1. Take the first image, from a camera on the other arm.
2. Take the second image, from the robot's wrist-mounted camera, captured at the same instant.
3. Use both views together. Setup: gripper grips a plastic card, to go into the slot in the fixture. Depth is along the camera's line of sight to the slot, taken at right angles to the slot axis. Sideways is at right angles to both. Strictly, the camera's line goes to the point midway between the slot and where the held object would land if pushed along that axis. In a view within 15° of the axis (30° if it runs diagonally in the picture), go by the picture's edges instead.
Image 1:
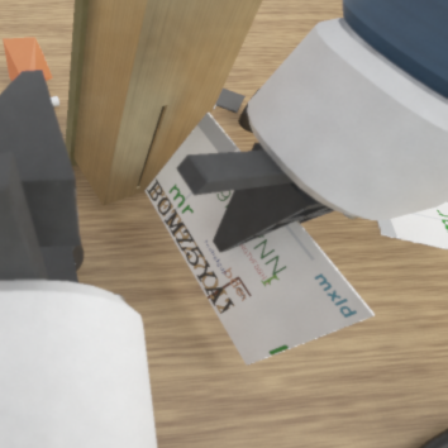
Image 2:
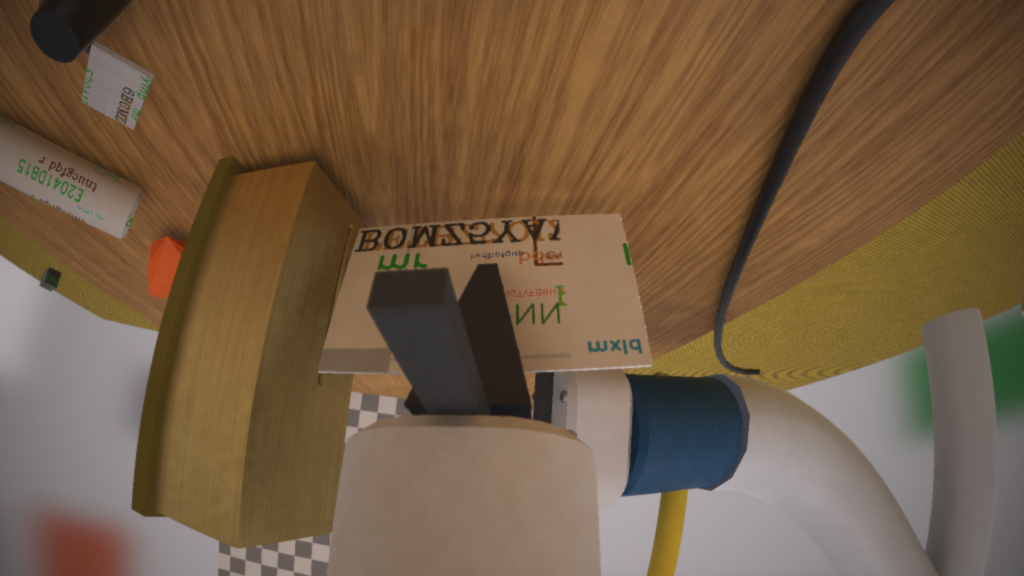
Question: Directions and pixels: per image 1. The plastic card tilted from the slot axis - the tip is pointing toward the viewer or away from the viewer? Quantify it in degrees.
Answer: Toward, 1.0 degrees
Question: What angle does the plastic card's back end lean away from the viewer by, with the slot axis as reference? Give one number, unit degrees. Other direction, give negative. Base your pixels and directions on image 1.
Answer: 1.0
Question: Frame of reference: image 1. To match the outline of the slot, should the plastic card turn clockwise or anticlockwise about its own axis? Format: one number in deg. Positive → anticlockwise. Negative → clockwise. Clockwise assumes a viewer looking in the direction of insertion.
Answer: 15.8
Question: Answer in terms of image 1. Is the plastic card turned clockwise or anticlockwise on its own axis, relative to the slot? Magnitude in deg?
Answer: Clockwise, 15.8 degrees
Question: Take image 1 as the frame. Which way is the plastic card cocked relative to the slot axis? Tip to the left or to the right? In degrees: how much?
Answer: Right, 5.2 degrees
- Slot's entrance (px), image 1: [150, 151]
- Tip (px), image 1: [173, 155]
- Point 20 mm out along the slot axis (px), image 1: [174, 182]
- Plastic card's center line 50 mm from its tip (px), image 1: [237, 250]
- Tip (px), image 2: [339, 292]
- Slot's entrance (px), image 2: [335, 300]
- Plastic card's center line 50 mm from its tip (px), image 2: [506, 285]
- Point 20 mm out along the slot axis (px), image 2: [390, 300]
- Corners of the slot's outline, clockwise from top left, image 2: [350, 228], [351, 230], [321, 380], [319, 379]
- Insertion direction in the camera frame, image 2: [-0.99, 0.00, 0.17]
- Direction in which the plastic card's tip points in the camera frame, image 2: [-1.00, 0.04, 0.09]
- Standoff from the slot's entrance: 6.6 mm
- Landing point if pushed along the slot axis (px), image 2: [321, 292]
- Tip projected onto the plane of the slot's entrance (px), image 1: [165, 146]
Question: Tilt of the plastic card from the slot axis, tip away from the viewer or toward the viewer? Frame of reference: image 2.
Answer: Toward
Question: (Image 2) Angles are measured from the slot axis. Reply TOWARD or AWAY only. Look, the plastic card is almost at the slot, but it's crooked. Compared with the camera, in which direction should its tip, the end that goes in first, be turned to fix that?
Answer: AWAY
